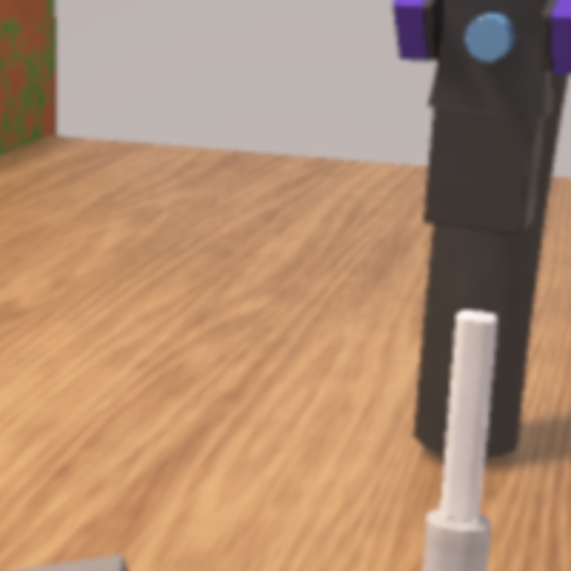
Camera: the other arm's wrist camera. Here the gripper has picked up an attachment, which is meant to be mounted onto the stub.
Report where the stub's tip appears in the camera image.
[477, 314]
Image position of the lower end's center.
[478, 222]
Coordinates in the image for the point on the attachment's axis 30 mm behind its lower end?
[500, 13]
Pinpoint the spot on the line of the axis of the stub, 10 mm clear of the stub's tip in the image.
[482, 262]
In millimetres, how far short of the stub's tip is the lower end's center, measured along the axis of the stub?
27.3 mm
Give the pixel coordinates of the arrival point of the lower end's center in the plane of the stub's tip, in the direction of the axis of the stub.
[462, 397]
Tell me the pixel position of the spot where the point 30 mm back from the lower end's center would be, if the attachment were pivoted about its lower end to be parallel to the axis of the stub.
[496, 13]
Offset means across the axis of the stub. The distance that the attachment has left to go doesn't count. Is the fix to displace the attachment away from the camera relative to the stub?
Yes
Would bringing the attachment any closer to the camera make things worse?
Yes
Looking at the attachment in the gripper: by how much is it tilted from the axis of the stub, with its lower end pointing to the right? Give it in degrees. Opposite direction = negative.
-1
